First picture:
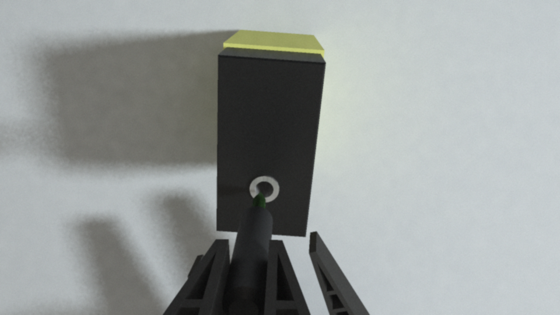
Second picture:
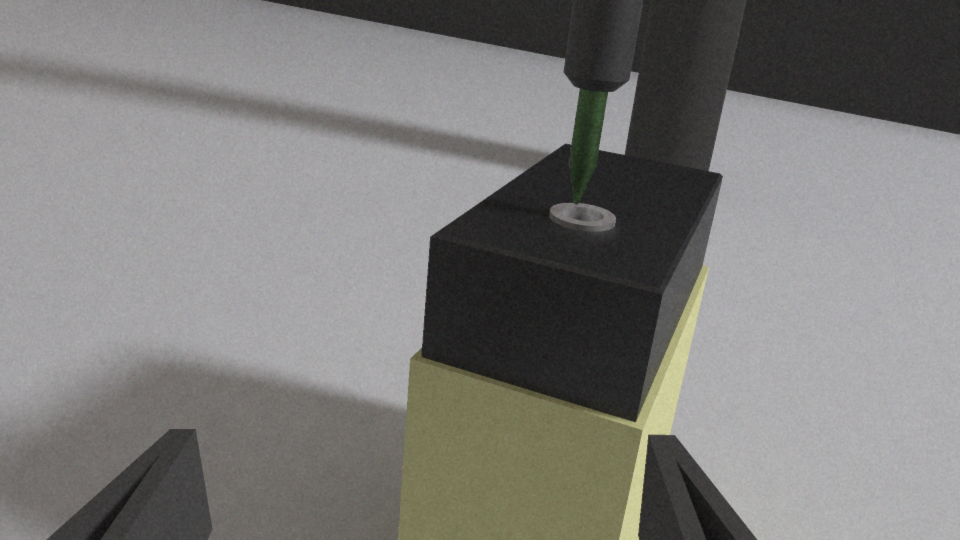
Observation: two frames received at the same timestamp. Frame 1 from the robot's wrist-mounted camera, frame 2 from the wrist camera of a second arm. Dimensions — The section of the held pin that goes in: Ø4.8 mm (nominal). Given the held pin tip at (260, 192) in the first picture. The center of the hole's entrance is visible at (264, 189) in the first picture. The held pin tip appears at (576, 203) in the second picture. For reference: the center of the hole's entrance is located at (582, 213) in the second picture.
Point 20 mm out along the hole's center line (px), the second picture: (600, 101)
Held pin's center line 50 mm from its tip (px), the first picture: (249, 270)
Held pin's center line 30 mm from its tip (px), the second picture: (603, 28)
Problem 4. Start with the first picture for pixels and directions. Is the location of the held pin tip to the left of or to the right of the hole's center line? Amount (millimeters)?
Left, 1.3 mm
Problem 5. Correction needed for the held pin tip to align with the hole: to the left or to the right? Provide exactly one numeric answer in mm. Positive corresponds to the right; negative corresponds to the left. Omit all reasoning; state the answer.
1.3
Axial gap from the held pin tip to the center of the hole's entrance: 1.7 mm
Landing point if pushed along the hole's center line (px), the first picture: (260, 190)
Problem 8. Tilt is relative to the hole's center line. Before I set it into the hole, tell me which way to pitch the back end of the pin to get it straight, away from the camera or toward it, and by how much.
Away from the camera by 2°
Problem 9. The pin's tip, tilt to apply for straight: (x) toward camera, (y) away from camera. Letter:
x
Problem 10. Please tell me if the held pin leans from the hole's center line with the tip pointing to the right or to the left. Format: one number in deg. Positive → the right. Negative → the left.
0
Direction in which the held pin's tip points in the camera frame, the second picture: [-0.10, 0.92, 0.37]
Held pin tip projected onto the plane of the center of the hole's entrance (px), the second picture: (574, 213)
